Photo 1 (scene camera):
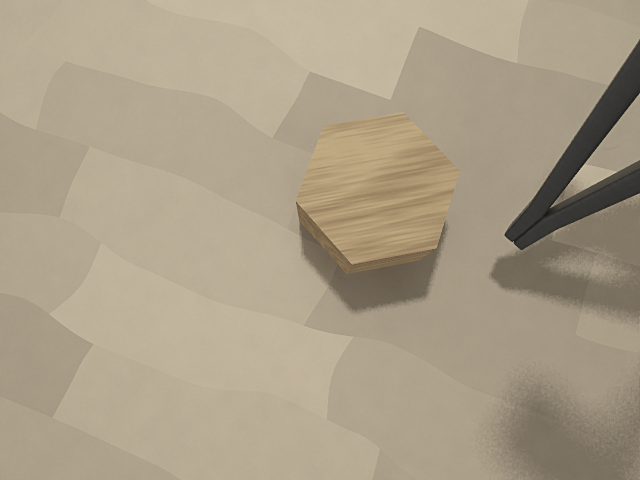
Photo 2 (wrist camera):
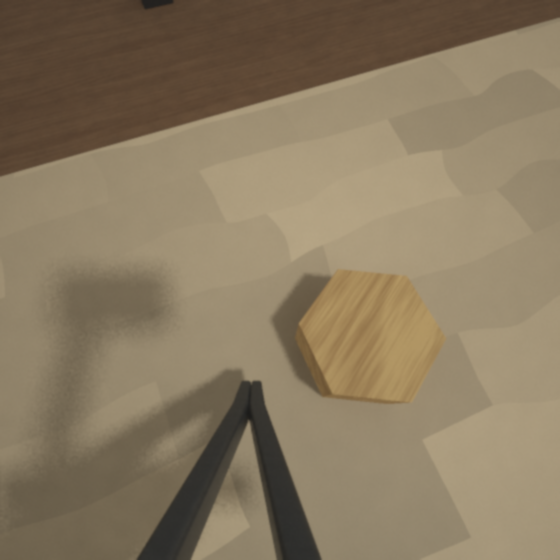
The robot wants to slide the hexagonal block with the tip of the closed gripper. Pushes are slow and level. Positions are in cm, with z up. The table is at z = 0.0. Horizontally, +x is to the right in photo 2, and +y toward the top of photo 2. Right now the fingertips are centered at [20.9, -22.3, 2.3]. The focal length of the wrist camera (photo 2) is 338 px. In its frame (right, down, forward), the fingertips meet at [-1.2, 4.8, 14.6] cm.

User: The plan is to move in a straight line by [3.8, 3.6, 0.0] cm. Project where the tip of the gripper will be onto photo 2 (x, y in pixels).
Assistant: [334, 311]

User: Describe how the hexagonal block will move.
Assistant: It slides, and turns clockwise by about 25° (seen from above).

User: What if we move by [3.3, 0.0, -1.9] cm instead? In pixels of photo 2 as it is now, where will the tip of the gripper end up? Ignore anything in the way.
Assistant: [322, 393]
